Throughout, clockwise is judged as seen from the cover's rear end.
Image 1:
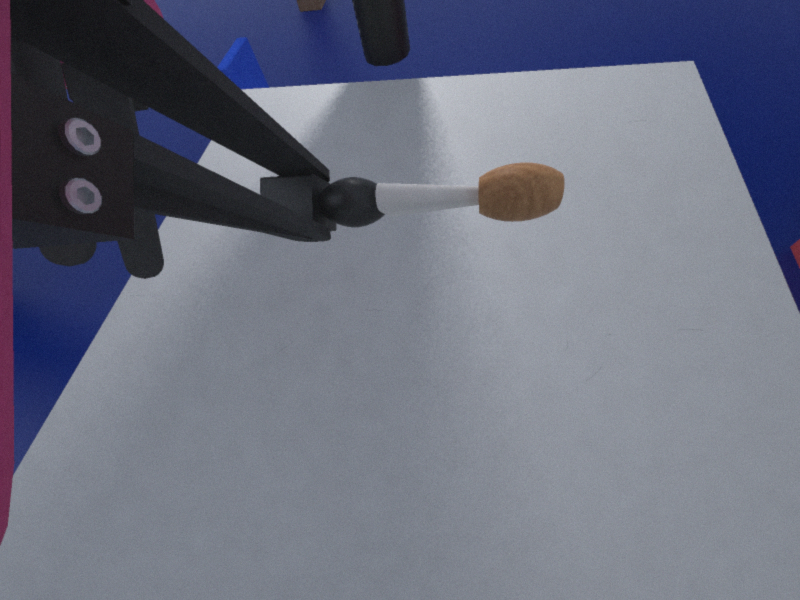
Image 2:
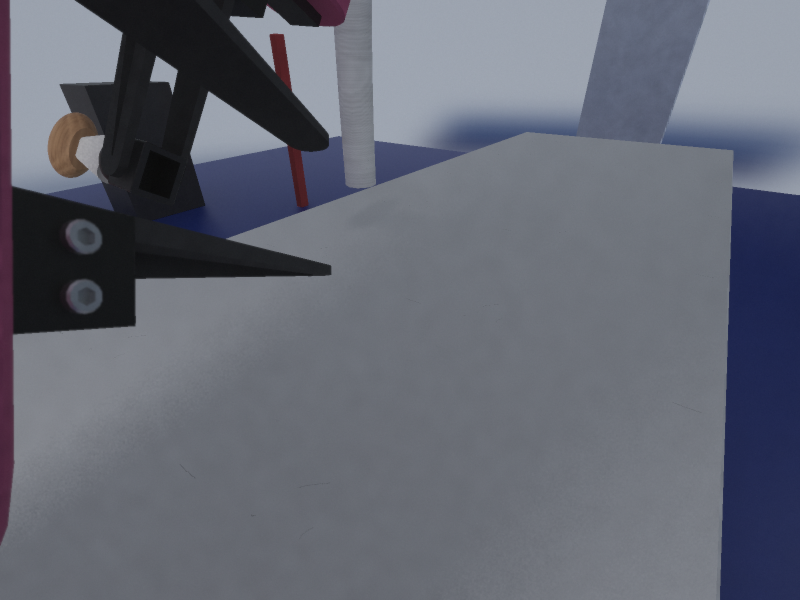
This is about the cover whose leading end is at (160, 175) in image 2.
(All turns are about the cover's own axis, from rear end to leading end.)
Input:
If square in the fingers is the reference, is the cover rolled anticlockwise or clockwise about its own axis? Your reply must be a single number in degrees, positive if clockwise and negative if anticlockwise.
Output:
-5
